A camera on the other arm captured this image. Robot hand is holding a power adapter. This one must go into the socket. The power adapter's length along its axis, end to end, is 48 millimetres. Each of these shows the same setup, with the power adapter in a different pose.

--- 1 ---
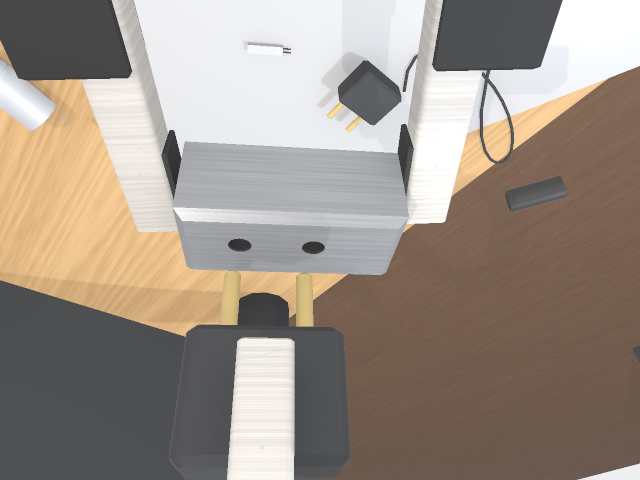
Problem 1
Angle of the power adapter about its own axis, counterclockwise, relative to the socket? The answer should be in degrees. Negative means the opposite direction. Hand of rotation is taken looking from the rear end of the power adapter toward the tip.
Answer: 0
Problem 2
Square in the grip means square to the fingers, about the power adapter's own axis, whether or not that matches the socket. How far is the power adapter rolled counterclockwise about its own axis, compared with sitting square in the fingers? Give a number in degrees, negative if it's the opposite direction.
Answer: 0
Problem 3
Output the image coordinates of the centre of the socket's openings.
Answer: [276, 246]
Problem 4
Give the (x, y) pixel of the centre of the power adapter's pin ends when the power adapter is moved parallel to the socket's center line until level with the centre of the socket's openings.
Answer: [269, 262]
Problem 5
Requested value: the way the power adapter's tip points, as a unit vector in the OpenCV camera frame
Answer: [-0.03, -0.82, 0.56]

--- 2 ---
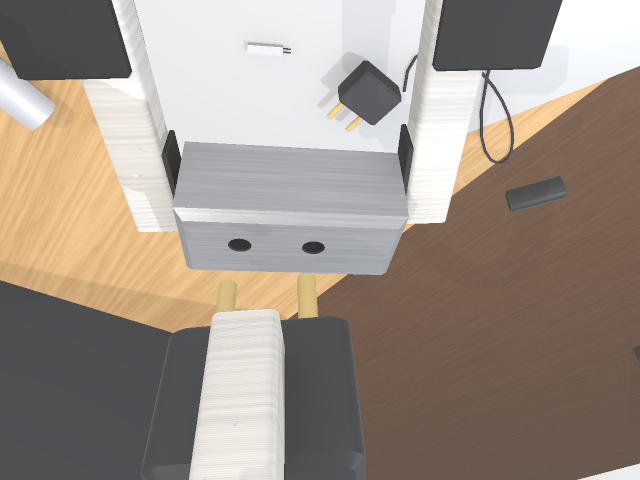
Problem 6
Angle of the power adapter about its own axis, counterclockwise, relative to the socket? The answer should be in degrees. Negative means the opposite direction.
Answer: 9
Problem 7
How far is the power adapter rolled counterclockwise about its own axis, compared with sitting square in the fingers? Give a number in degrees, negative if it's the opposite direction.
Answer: 1
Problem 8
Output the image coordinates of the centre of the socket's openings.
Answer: [276, 246]
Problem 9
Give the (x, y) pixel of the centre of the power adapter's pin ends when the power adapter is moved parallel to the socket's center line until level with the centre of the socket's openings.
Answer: [268, 241]
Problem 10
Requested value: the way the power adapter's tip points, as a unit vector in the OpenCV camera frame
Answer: [-0.05, -0.68, 0.73]

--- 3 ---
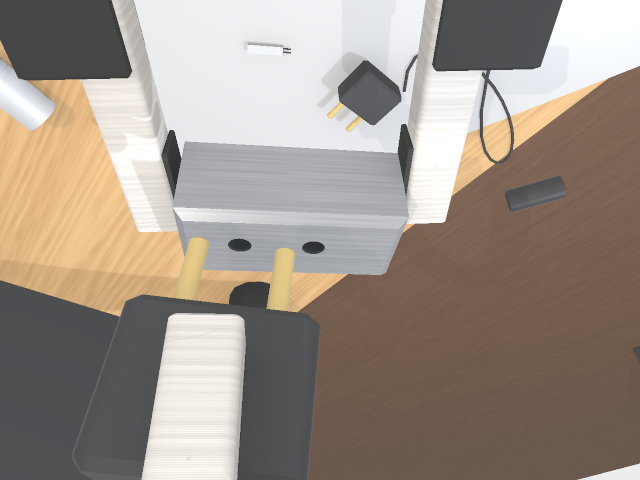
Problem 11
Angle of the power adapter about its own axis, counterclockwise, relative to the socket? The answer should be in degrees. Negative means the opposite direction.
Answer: 0
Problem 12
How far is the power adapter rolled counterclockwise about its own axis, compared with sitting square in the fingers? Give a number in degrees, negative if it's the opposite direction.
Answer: 0
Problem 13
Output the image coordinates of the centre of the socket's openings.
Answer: [276, 246]
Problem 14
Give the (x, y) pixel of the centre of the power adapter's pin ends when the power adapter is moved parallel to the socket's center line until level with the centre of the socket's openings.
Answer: [245, 211]
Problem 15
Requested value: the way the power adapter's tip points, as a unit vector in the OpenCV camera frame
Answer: [0.08, -0.82, 0.57]

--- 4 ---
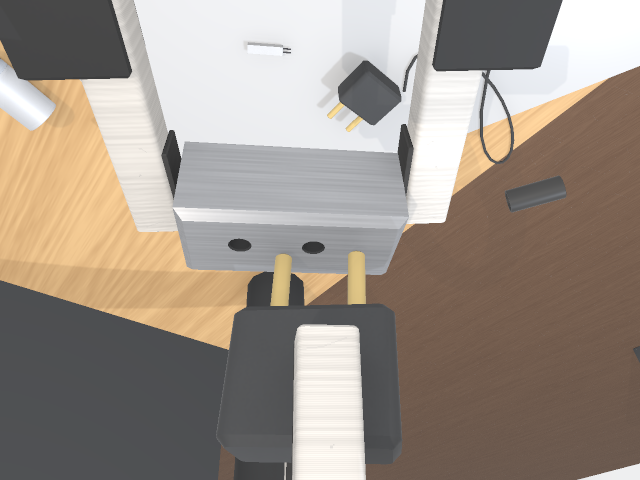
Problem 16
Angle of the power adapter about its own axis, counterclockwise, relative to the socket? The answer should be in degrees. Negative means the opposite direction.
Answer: 13
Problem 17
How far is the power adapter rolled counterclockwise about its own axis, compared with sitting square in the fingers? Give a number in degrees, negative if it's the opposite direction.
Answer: 13
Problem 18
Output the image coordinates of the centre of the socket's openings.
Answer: [276, 246]
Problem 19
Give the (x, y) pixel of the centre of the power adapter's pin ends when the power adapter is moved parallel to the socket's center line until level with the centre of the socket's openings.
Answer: [319, 249]
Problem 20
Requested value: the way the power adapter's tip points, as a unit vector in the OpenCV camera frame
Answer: [0.04, -0.82, 0.57]

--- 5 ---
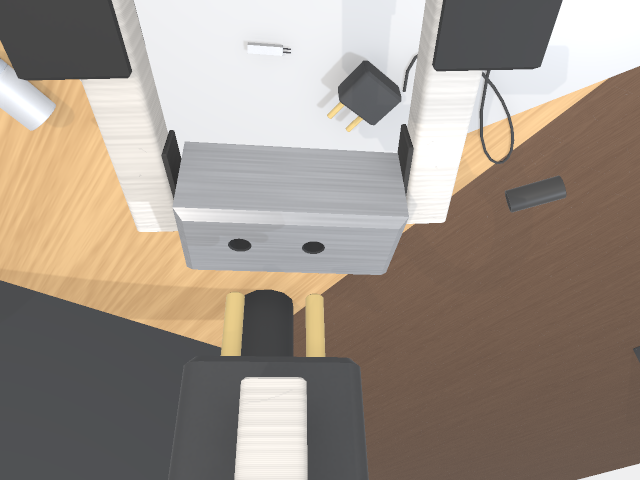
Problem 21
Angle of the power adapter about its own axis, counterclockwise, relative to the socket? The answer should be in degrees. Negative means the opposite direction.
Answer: 0
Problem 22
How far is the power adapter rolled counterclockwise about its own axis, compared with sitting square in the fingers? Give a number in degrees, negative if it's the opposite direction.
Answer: 0
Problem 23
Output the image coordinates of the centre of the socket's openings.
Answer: [276, 246]
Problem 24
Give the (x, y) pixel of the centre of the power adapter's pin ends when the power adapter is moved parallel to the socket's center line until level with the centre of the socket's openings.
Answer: [276, 246]
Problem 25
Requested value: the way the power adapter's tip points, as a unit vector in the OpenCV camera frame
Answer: [-0.03, -0.82, 0.56]
